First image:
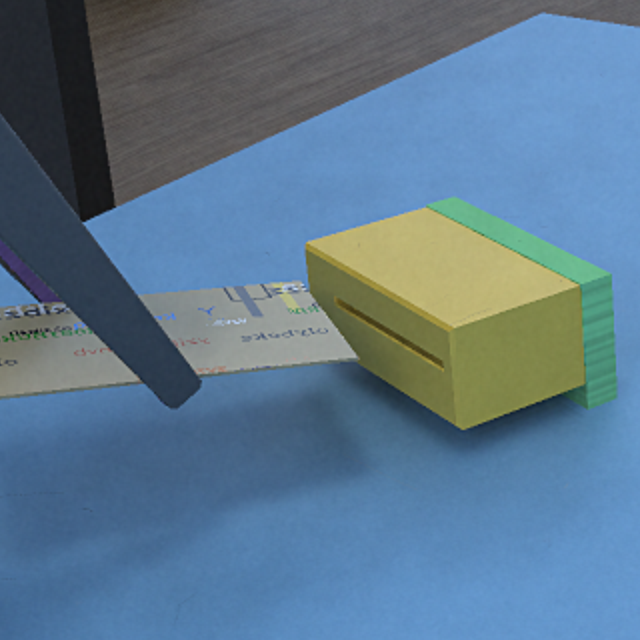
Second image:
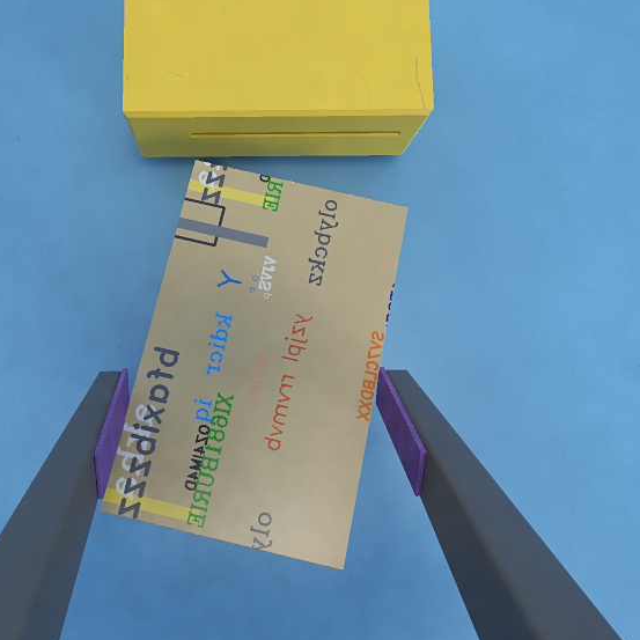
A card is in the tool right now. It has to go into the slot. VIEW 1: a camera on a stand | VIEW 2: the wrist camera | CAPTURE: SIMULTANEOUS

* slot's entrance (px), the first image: (386, 332)
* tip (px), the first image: (328, 318)
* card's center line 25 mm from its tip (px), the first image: (232, 328)
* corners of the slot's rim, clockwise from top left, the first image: (335, 298), (441, 361), (442, 369), (336, 304)
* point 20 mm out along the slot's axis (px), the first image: (320, 354)
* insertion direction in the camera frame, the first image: [0.74, -0.27, 0.62]
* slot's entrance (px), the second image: (294, 134)
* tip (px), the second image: (301, 184)
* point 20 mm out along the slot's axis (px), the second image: (296, 207)
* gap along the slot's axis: 17 mm
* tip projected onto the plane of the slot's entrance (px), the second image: (299, 119)
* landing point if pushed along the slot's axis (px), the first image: (384, 300)
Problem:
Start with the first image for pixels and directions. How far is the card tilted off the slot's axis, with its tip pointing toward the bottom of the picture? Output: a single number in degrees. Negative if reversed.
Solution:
12
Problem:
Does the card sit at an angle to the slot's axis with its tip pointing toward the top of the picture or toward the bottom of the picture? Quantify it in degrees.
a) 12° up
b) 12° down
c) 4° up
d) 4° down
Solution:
b
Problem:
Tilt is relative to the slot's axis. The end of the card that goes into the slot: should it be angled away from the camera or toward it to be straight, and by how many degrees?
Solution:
Away from the camera, 9°
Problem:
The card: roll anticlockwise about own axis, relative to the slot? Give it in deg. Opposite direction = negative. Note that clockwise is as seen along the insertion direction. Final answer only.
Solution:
-1
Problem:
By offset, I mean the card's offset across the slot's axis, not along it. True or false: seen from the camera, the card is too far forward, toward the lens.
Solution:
True
